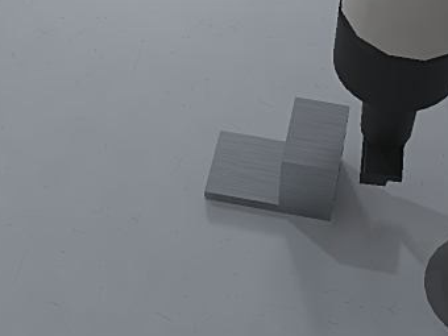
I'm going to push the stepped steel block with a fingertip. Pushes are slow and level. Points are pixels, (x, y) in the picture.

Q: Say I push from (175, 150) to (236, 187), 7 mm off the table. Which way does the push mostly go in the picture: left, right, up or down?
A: right

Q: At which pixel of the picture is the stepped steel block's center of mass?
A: (301, 162)

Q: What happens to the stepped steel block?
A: It slides, and turns counterclockwise by about 15° (seen from above).
